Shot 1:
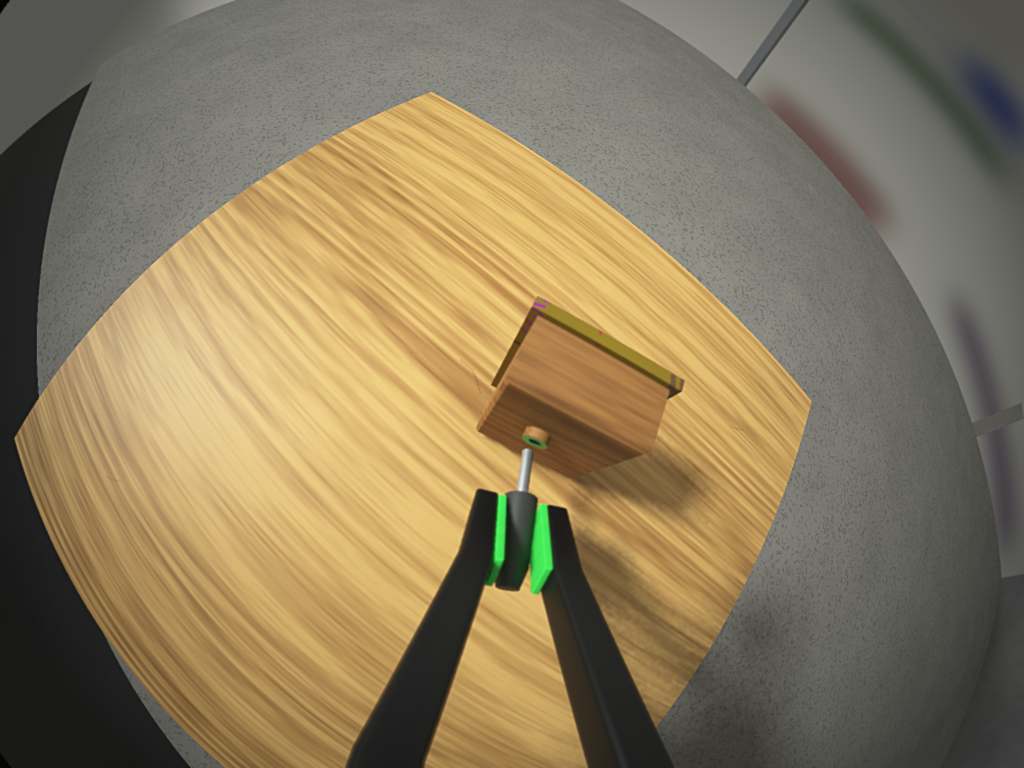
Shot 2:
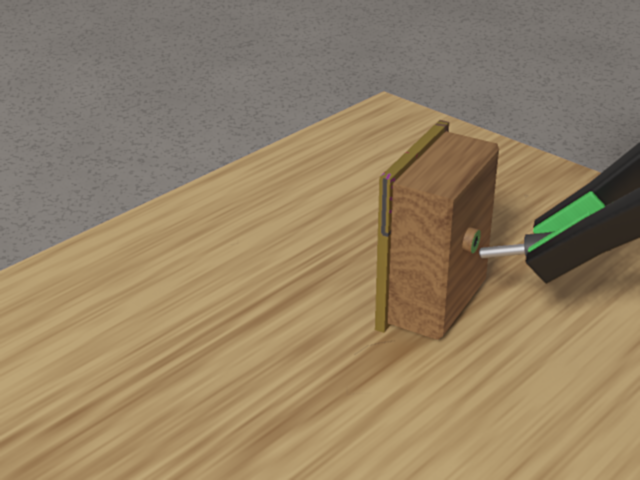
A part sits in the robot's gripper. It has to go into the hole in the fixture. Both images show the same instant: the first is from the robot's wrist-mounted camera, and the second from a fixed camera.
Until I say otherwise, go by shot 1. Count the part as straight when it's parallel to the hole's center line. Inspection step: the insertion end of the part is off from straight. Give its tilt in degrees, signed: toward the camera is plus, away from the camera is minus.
-16°

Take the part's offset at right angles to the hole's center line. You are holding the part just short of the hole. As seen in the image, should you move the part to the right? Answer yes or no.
Yes

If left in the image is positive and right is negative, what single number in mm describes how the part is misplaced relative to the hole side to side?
+0.8 mm

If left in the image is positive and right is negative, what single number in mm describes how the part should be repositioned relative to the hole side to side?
-0.8 mm

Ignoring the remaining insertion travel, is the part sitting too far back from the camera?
Yes.

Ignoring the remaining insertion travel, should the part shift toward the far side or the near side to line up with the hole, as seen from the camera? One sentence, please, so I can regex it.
It should shift toward the near side.

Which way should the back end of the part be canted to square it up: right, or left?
It should be canted left.
